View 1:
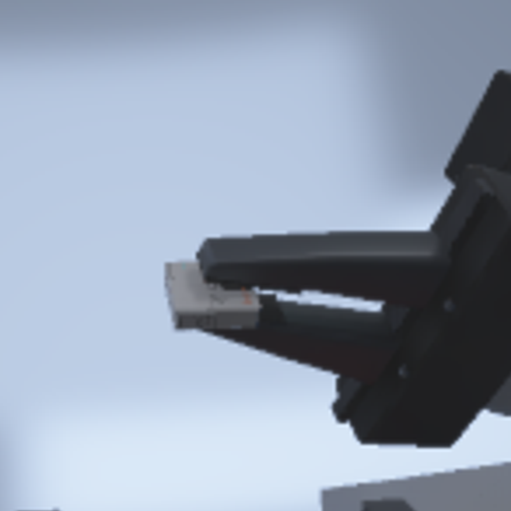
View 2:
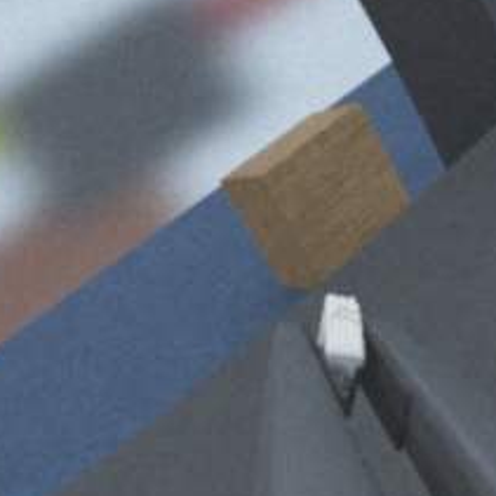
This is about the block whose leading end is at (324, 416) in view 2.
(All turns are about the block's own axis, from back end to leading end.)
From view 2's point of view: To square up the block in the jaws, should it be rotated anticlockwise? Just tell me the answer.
yes
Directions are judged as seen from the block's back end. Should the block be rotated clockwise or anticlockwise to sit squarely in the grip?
anticlockwise
